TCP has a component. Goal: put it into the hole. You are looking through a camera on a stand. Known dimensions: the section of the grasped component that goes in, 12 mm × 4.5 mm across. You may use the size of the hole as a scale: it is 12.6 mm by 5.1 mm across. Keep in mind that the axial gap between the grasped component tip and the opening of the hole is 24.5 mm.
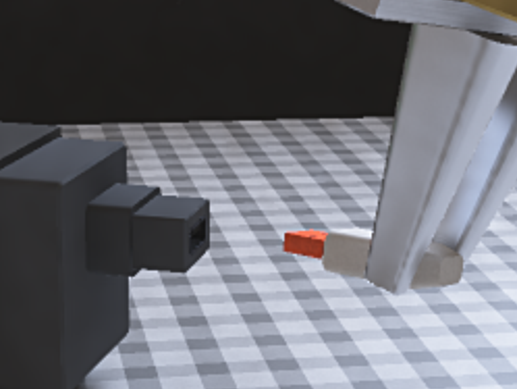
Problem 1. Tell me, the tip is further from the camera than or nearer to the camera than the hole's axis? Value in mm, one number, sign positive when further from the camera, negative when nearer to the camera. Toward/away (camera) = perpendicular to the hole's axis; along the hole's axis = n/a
-1.2

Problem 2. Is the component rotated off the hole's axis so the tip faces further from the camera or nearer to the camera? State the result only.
further

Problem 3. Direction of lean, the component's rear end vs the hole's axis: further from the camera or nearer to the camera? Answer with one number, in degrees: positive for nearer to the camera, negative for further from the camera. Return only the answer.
21

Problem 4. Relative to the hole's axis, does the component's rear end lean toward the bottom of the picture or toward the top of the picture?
down

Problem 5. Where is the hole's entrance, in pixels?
[198, 235]

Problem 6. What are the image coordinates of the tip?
[297, 240]

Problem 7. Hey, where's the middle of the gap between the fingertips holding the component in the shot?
[408, 284]

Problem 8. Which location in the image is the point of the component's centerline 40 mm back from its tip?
[447, 270]

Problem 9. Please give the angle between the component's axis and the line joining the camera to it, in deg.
57°

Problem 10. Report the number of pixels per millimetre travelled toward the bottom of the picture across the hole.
4.2

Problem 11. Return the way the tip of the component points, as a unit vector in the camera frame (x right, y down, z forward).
[-0.83, -0.17, 0.54]

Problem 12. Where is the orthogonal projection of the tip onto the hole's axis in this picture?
[298, 243]

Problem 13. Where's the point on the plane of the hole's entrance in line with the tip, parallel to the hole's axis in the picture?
[196, 232]
